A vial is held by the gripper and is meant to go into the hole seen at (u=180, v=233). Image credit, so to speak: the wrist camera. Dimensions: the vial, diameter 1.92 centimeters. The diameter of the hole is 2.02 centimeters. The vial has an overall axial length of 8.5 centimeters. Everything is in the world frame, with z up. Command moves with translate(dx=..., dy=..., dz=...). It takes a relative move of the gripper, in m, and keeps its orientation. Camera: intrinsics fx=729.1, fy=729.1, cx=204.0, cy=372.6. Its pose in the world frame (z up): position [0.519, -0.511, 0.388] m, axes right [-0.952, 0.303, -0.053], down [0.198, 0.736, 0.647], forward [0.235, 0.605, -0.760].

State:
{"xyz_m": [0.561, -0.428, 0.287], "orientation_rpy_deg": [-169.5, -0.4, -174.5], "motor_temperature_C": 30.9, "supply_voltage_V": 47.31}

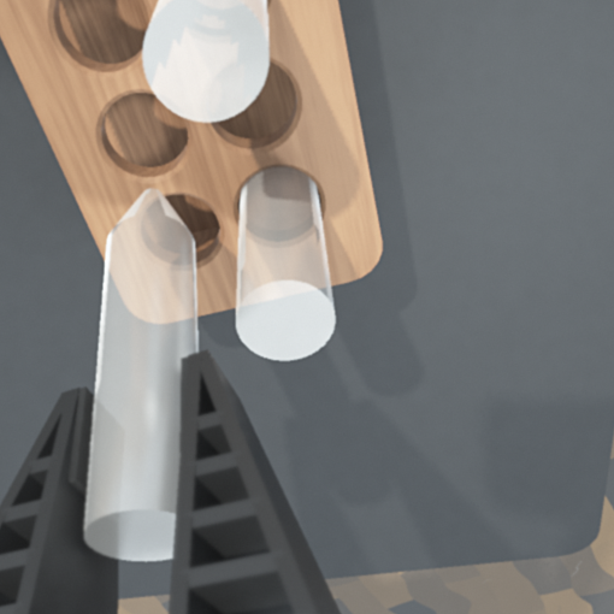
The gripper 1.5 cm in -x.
translate(dx=-0.015, dy=0.000, dz=0.000)
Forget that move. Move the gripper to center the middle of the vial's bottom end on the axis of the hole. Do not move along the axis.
translate(dx=-0.001, dy=0.014, dz=0.000)
